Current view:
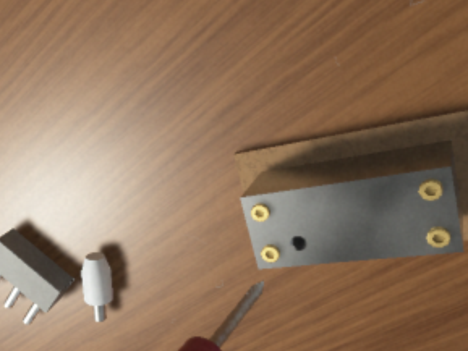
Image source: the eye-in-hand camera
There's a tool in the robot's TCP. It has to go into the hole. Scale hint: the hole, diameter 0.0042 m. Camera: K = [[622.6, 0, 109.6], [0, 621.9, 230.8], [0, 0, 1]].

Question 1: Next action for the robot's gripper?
Tilt the tool's back end 5.6 degrees right and 4.6 degrees toward the camera, pivoting on its tip. Shift the tool 4 mm right. Then guide it straight in.
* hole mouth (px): [298, 243]
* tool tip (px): [263, 281]
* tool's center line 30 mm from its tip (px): [217, 339]
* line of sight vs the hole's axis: 26.9 degrees
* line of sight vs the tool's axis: 36.3 degrees
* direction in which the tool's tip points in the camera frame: [0.55, -0.41, 0.73]
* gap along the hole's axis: 29 mm
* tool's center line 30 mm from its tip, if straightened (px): [232, 339]
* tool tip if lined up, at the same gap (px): [276, 286]
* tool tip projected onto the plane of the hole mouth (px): [286, 238]
